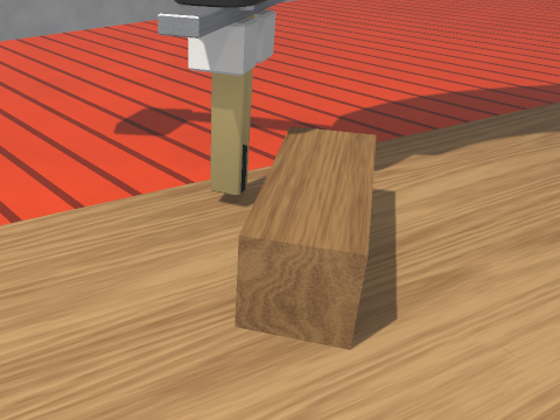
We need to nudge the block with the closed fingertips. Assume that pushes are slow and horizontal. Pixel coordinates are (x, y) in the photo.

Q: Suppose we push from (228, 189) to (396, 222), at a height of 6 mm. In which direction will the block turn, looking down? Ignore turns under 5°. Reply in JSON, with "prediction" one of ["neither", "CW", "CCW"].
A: {"prediction": "CW"}
